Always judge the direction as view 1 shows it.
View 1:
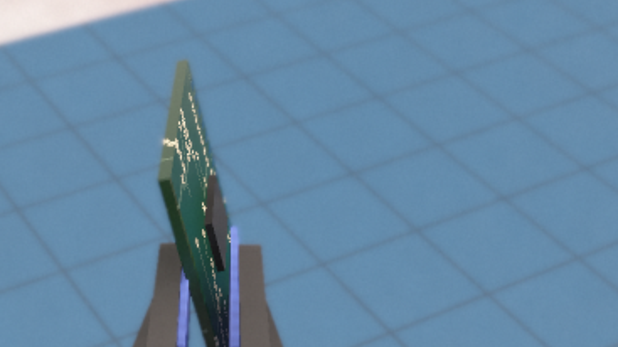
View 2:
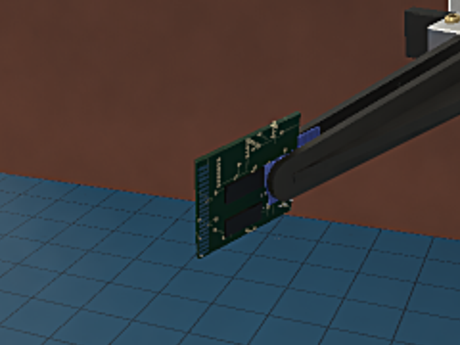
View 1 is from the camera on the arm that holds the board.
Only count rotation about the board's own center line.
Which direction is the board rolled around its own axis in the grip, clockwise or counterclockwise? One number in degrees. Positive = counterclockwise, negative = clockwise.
15

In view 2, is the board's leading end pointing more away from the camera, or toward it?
toward

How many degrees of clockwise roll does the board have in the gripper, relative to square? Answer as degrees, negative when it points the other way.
-15
